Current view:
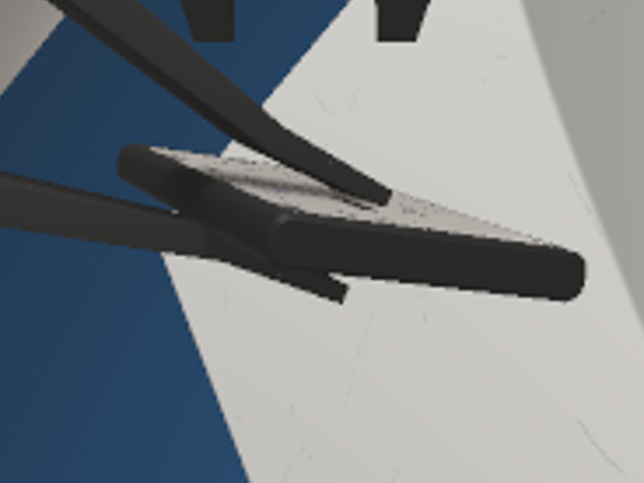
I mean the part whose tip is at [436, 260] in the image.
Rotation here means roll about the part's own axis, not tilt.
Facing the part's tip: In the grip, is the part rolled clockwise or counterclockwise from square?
Counterclockwise
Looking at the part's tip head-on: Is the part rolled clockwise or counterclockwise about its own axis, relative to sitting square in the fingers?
Counterclockwise
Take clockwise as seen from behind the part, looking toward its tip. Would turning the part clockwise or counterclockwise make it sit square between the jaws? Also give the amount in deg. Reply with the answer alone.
16° counterclockwise
